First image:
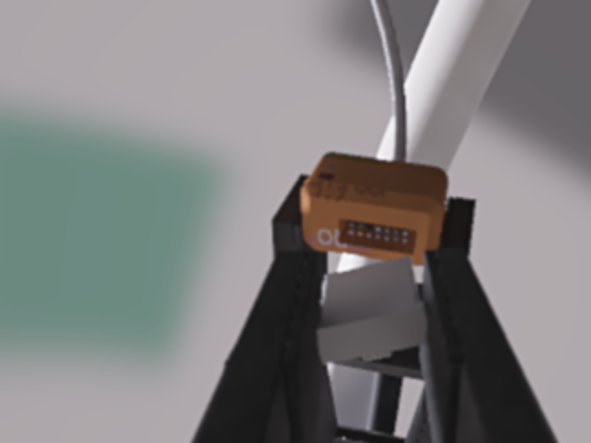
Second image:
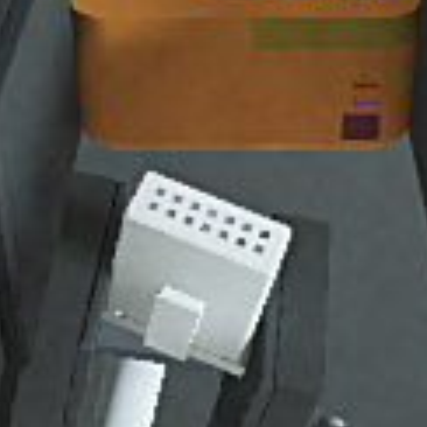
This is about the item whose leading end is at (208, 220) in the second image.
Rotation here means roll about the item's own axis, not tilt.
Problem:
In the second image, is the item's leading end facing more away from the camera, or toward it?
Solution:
toward
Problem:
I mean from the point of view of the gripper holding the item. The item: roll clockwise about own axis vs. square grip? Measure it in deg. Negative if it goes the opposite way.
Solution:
-13
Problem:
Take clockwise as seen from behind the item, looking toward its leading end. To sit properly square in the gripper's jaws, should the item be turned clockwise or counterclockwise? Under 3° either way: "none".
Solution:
clockwise
